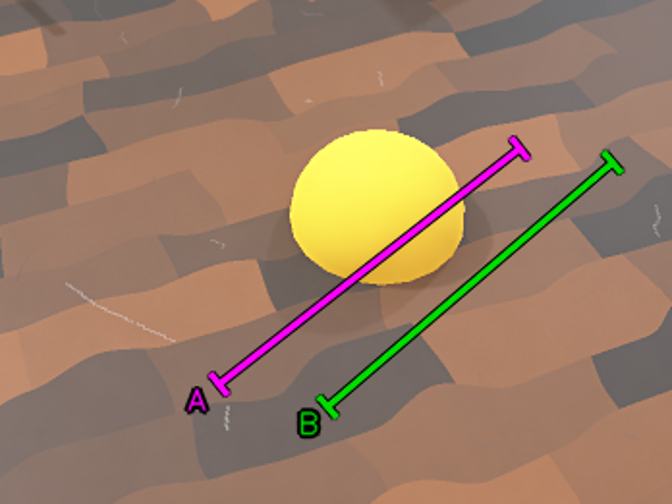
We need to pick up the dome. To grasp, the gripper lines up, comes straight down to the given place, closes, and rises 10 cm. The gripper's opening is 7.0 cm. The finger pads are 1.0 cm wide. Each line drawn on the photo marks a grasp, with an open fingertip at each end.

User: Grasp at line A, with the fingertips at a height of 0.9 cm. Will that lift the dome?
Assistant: No
